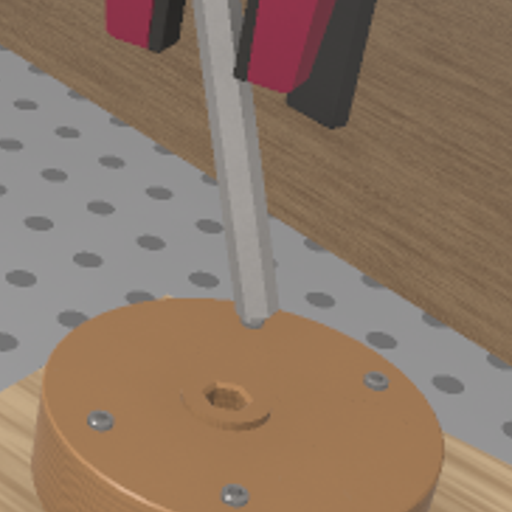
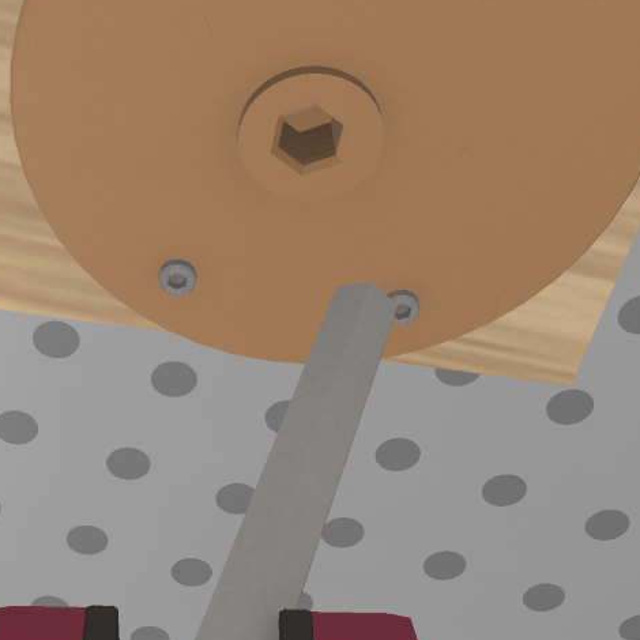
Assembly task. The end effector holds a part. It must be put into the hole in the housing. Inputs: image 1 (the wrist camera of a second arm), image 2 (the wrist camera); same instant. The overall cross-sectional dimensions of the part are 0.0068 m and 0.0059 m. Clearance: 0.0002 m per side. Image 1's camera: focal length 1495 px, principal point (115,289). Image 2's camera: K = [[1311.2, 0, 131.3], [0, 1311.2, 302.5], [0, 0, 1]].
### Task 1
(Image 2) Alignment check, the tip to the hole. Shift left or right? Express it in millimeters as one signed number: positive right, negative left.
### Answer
-2.8

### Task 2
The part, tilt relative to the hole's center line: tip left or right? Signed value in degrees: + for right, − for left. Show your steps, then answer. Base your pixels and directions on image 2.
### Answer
Tip at (364,306)
30 mm back along its center line: (279,537)
If it were straight, that would be at (402,540)
The difference has a component of 121.9 px left
At about 13.19 px/mm, that's 121.9 / 13.19 = 9.2 mm
Its back end leans asin(9.2 / 30) = 18° that way, so its tip points right
Answer: +18

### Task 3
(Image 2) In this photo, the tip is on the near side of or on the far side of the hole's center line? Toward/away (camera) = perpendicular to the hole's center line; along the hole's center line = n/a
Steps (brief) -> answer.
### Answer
Image 2: tip at (364,306), hole at (310,139)
Image 1: tip at (258,313), hole at (227,395)
Let g be the gap along the axis, d the offset away from image 2's camera, and s the offset to the right in image 2
s ≈ 2.8 mm
In image 2 it looks 16.2 mm out along the axis: 0.49 g + 0.87 d - 0.02 s = 16.2
In image 1 it looks 13.5 mm out along the axis: 0.84 g - 0.54 d - 0.06 s = 13.5
Solving: g = 20.8 mm, d = 7.0 mm
Answer: far side
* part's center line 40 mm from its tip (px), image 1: (225,64)
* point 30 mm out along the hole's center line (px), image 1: (261,238)
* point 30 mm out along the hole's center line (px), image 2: (333,309)
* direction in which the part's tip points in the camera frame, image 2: [0.35, -0.59, 0.73]
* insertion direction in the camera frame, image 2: [0.05, -0.59, 0.81]
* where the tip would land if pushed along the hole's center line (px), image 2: (345,191)
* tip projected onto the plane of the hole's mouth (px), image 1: (234,422)
